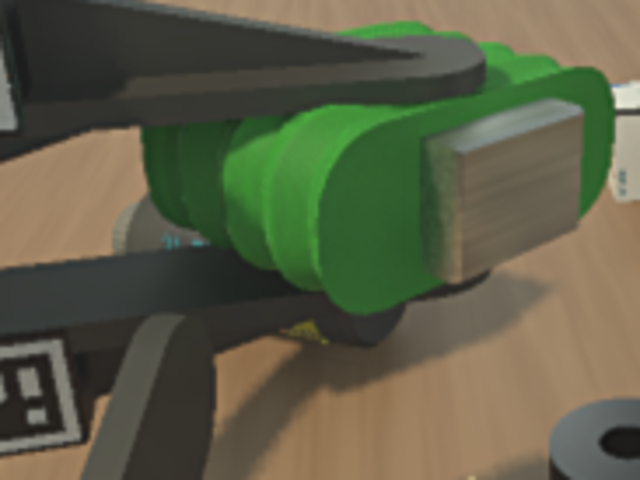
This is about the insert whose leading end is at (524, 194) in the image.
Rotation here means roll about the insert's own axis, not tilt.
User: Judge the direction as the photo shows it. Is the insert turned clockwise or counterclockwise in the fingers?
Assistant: clockwise

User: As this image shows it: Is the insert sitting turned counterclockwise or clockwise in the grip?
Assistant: clockwise

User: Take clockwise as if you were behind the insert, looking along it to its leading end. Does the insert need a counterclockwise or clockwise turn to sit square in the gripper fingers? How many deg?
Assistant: clockwise, 3°
